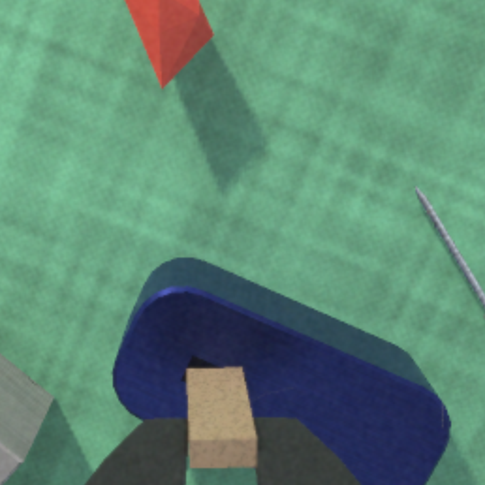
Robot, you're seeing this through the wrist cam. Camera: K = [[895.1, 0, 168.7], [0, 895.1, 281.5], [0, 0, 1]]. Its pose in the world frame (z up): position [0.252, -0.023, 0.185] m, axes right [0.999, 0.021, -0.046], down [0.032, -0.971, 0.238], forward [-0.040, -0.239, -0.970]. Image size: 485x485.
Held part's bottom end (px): [214, 380]
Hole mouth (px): [213, 379]
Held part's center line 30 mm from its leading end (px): [221, 440]
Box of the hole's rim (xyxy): [180, 355, 246, 403]
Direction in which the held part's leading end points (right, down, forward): [0.01, -0.24, 0.97]
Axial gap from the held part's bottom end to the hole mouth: 0.4 mm
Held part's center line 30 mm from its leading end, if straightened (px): [215, 439]

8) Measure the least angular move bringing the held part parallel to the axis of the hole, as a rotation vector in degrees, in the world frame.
[0, -2, 0]

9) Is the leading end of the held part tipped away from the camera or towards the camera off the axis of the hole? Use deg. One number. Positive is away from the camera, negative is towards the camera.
0

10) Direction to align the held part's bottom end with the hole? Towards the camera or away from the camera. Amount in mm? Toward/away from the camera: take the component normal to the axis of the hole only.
Away, 0.1 mm

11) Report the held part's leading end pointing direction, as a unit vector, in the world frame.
[-0.04, 0.00, -1.00]

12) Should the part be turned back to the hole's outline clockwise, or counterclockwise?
clockwise

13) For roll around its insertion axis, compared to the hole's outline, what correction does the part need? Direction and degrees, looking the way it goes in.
Clockwise 25°

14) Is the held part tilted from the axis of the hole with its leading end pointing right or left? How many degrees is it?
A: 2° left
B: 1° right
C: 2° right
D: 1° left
A

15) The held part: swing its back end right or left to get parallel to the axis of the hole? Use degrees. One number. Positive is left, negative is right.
2

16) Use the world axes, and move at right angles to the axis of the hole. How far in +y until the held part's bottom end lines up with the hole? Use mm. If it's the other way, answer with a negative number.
-0.1
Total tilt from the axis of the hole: 2°
